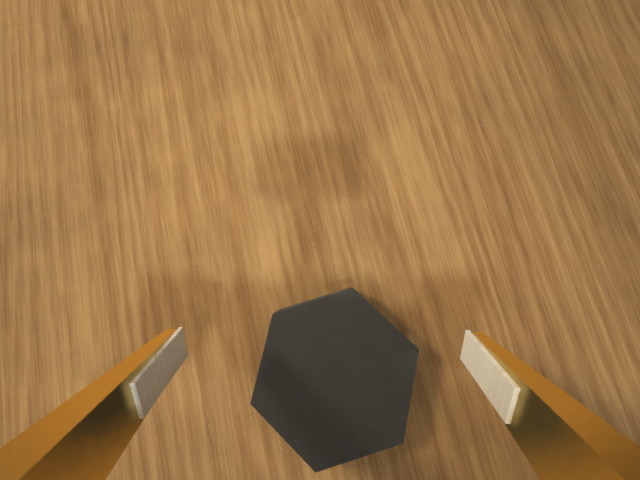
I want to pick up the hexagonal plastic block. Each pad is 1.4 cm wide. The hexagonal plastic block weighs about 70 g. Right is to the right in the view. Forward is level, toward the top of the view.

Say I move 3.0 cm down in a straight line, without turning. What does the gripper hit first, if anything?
Nothing
